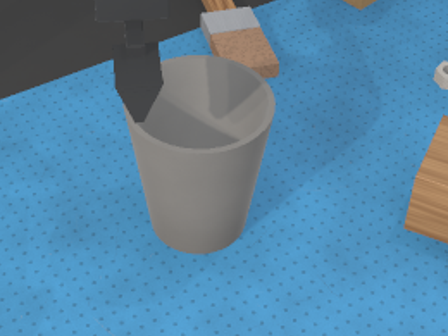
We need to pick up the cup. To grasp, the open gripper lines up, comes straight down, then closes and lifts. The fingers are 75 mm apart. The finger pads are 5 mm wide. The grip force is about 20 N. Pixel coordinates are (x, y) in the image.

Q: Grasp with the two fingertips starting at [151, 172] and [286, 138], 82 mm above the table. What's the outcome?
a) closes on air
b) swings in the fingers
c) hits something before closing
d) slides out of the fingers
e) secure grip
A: d
